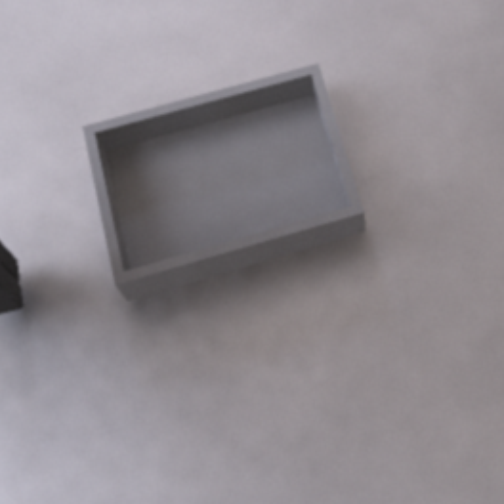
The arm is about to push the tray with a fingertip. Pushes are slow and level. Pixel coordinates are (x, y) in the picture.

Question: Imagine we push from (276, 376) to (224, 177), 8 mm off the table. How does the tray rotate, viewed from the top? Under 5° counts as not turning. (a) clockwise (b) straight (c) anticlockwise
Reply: b

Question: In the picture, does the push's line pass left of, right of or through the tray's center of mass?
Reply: Through it

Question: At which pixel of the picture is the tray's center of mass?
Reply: (226, 182)

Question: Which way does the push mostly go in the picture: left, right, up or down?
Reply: up
